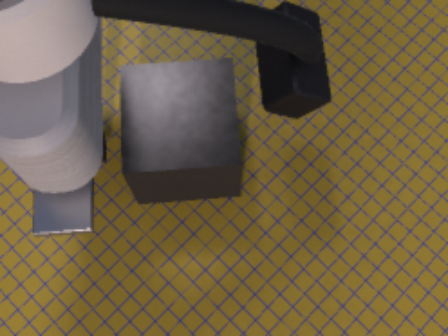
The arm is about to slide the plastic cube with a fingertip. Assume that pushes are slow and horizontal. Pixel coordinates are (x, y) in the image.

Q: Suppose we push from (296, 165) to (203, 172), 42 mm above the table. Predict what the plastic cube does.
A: It slides, and turns clockwise by about 20° (seen from above).
